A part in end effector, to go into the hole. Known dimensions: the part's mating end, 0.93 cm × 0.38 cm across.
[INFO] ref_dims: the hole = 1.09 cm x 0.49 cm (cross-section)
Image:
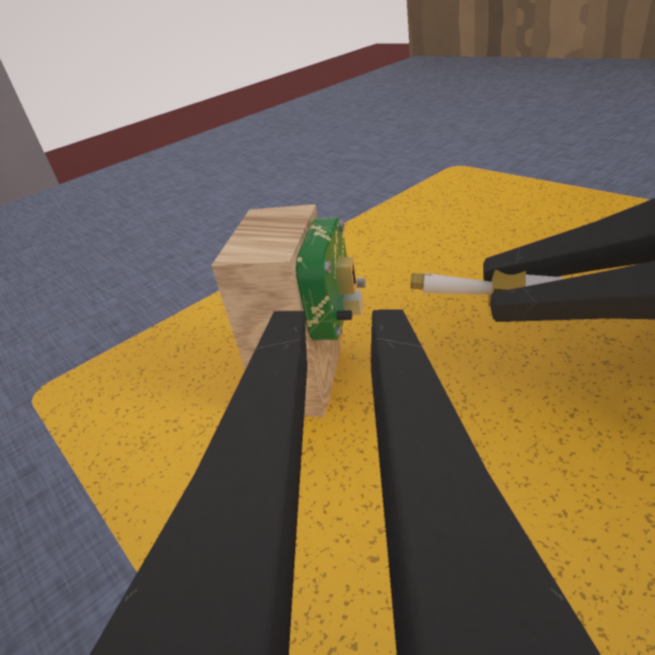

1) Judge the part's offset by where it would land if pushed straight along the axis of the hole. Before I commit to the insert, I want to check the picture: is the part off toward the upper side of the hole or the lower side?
It's off toward the lower side in the picture.

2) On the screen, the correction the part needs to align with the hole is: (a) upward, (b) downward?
(a) upward

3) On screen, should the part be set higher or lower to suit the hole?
higher

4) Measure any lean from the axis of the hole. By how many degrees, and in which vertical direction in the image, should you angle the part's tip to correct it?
7.0° down

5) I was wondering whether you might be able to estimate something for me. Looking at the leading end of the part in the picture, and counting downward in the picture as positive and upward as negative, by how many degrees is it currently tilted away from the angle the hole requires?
-7.0°
